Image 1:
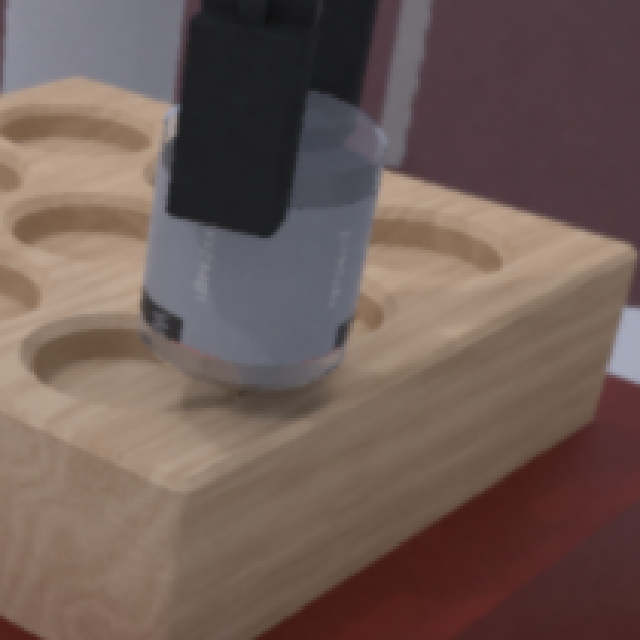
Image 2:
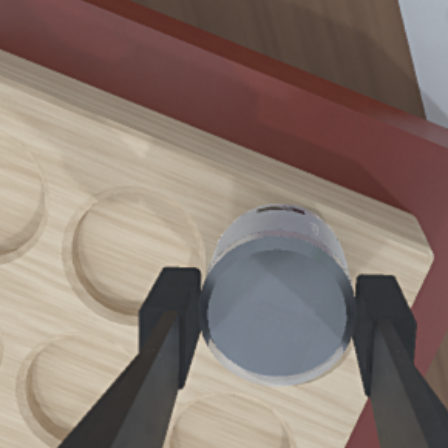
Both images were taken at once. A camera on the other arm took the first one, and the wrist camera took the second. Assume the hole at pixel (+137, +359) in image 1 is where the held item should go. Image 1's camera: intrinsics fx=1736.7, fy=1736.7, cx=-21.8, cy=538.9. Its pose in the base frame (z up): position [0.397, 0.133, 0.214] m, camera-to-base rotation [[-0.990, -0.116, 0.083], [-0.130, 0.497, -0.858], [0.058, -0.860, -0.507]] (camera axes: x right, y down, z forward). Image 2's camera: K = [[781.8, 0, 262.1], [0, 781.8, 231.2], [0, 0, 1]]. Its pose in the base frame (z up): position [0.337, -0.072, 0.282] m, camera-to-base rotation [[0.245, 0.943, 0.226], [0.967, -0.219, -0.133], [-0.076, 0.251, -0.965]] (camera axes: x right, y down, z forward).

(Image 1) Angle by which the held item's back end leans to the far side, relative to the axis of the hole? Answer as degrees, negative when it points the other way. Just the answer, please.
-2.8
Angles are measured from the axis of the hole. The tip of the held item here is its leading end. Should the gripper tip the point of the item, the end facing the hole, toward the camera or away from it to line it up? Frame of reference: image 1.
Toward the camera
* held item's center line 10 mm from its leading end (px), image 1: (250, 282)
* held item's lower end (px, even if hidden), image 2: (278, 265)
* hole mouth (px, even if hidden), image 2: (286, 318)
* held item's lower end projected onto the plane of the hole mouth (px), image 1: (235, 375)
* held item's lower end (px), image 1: (239, 347)
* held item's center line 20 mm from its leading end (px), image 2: (277, 293)
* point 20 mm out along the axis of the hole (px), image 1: (152, 226)
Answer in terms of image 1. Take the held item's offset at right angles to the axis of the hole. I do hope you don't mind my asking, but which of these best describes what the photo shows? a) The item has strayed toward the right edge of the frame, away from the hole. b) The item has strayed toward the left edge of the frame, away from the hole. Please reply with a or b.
a
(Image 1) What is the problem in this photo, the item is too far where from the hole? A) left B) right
B
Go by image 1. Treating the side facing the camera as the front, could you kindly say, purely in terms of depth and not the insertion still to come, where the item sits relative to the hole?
In front of it
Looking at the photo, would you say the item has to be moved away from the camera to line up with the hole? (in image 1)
Yes
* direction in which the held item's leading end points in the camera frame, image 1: [-0.06, 0.83, 0.55]
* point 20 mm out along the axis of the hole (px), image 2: (282, 353)
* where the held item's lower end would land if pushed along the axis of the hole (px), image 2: (279, 260)
